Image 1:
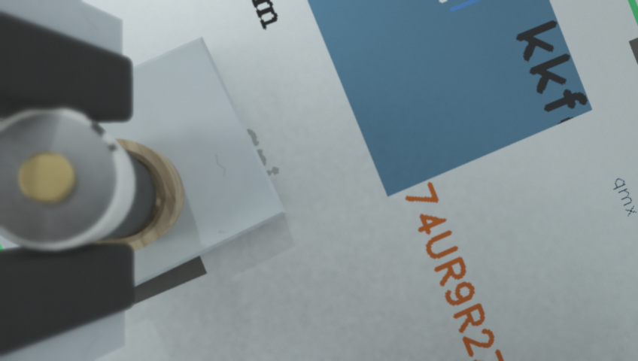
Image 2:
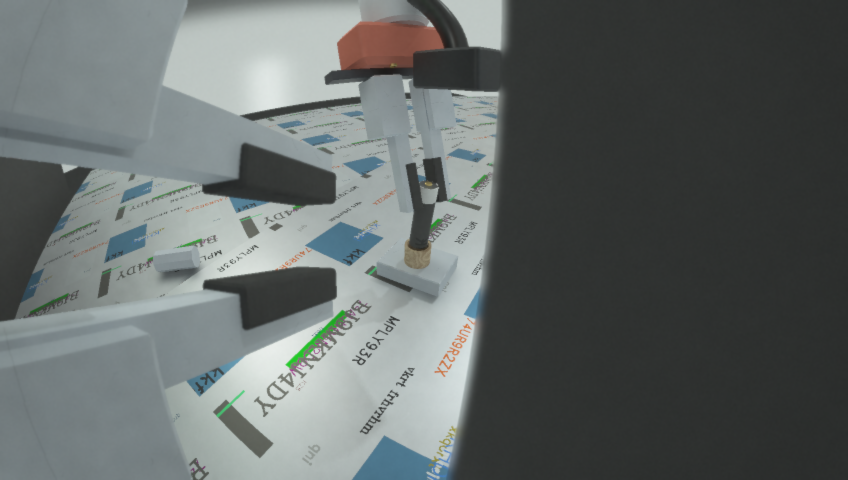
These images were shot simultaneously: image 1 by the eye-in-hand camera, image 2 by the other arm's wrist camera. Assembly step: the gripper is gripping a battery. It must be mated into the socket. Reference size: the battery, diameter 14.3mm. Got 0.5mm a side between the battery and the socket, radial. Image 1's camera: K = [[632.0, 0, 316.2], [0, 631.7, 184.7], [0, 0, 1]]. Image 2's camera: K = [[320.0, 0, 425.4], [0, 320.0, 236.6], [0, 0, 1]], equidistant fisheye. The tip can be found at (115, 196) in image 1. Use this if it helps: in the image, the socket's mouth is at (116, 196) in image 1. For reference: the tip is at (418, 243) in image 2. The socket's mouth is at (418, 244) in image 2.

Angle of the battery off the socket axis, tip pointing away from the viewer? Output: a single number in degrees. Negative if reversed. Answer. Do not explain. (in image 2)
1
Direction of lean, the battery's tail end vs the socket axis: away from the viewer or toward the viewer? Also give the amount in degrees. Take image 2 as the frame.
1 degree toward
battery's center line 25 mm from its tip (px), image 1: (91, 189)
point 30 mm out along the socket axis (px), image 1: (69, 199)
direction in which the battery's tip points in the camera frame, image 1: [-0.18, 0.05, 0.98]
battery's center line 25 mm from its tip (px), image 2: (423, 215)
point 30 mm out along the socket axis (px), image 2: (420, 209)
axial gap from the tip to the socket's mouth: 0.7 mm
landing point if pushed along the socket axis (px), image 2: (418, 244)
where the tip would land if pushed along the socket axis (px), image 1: (116, 196)
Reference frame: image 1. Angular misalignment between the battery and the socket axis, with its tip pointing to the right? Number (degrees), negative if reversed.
-4
